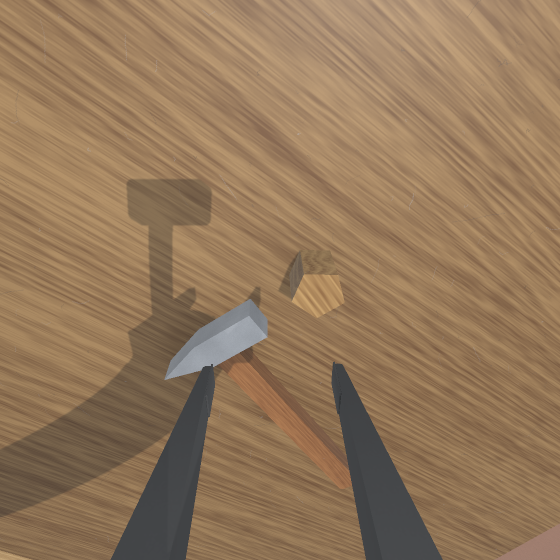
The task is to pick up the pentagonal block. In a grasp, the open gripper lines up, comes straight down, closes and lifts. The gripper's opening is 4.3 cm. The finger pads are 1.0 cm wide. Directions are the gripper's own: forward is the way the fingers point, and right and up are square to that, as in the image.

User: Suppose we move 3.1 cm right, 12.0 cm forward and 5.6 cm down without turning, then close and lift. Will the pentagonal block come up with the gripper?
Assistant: No.

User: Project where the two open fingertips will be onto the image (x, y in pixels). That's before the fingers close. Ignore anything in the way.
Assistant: (286, 315) and (346, 314)
